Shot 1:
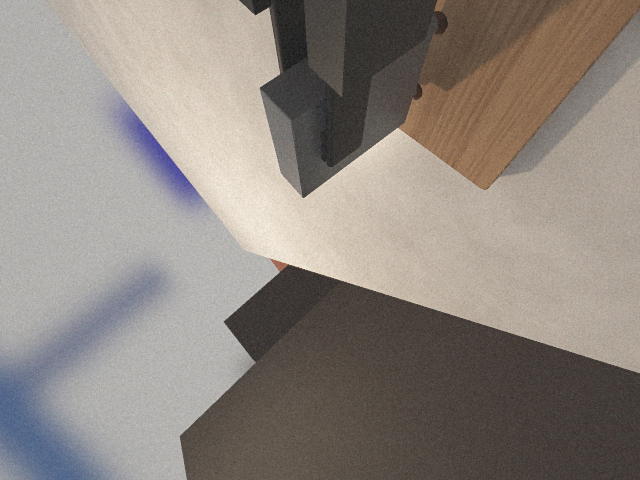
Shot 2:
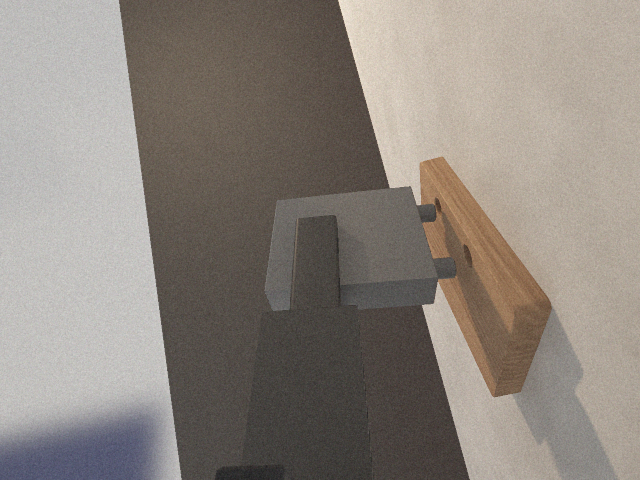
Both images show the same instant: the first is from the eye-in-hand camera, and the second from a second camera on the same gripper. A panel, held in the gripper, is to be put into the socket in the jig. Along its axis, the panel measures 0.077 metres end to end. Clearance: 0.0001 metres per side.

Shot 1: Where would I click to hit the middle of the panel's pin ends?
(419, 57)
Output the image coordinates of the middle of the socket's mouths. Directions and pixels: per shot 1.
(424, 60)
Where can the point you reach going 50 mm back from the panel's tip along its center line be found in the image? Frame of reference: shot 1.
(335, 117)
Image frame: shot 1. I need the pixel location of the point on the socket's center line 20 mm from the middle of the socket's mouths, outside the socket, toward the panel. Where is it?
(397, 81)
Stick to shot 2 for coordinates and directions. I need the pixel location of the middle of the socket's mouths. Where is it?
(451, 229)
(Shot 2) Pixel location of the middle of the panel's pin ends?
(443, 237)
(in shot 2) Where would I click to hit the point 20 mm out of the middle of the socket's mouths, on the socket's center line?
(408, 239)
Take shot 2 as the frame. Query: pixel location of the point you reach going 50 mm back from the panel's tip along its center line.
(332, 248)
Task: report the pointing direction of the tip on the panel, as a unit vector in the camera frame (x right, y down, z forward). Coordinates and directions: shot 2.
[0.99, -0.09, -0.09]
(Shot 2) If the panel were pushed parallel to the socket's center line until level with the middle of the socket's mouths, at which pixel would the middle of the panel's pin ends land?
(455, 235)
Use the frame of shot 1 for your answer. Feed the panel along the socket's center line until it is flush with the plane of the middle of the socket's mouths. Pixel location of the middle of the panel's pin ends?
(427, 51)
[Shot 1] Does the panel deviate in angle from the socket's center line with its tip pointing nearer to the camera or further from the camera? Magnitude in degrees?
Nearer, 8°
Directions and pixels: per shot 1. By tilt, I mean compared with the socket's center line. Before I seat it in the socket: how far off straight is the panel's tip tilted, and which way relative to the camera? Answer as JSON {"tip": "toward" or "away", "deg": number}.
{"tip": "toward", "deg": 8}
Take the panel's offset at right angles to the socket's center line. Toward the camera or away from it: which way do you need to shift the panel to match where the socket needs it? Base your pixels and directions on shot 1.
Away
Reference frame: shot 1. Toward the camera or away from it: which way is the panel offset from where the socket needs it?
Toward
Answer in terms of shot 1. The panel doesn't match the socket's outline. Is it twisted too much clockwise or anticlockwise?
clockwise
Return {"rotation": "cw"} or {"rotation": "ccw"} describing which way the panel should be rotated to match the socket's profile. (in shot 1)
{"rotation": "ccw"}
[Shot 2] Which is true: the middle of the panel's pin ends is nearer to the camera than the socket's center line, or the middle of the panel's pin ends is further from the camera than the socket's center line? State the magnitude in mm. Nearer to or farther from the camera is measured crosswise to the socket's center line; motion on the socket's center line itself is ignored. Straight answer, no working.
Nearer, 3.0 mm
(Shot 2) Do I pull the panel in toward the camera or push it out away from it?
Push it out away from the camera, 3.0 mm.
